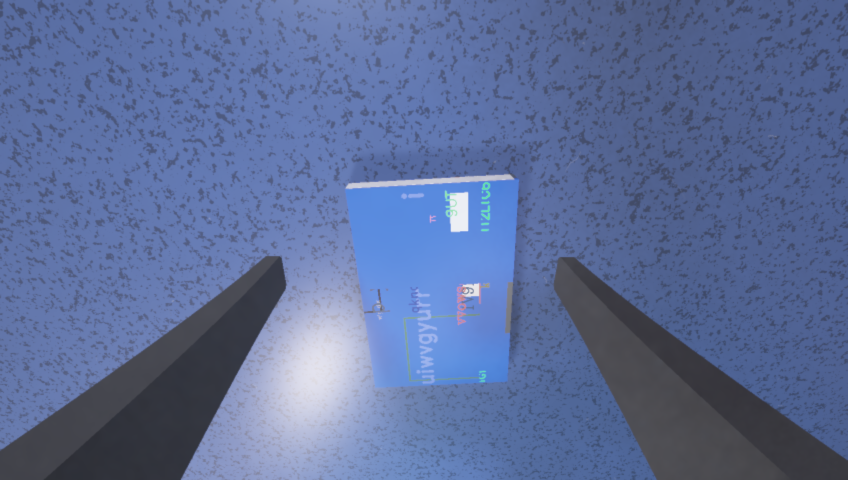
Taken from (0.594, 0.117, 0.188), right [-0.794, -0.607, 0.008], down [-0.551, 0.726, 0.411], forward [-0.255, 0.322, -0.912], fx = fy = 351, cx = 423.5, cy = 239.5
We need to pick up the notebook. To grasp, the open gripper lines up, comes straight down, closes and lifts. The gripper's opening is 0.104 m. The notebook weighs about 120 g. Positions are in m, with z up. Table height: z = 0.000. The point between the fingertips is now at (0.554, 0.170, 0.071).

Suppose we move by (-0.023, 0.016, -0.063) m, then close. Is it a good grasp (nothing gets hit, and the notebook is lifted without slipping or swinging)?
Yes.

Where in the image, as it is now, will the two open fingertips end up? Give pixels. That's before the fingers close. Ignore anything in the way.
(345, 258) and (525, 258)

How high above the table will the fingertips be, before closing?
0.008 m

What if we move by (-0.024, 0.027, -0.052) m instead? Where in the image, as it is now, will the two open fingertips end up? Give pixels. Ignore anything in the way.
(333, 282) and (518, 282)

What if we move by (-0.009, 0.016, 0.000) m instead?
(285, 311) and (542, 311)

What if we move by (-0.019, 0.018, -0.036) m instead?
(325, 280) and (531, 280)

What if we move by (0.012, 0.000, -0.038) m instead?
(289, 217) and (509, 218)

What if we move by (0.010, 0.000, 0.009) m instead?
(250, 269) and (545, 270)

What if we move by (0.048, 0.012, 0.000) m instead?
(148, 224) and (438, 225)

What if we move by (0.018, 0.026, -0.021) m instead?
(236, 267) and (468, 268)

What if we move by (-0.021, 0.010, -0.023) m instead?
(331, 286) and (554, 286)
